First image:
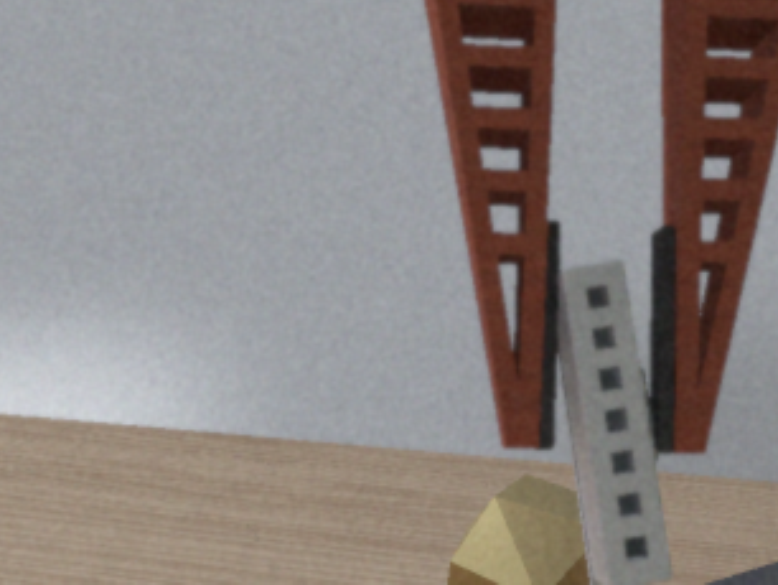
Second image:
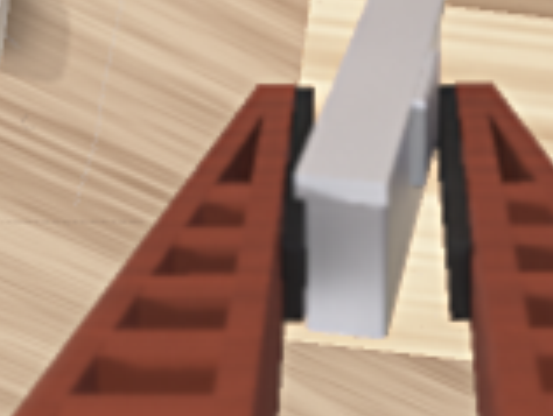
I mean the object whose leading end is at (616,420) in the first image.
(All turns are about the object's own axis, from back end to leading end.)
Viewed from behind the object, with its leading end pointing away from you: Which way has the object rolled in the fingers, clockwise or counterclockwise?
Clockwise
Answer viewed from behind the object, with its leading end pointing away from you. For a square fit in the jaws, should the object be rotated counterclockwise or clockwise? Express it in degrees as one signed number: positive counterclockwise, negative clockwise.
+10
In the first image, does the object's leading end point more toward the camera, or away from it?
Toward
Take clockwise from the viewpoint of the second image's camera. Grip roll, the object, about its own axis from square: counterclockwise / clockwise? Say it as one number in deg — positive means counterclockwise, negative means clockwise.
-10
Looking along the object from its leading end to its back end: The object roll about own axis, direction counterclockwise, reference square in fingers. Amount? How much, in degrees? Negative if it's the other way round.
+10
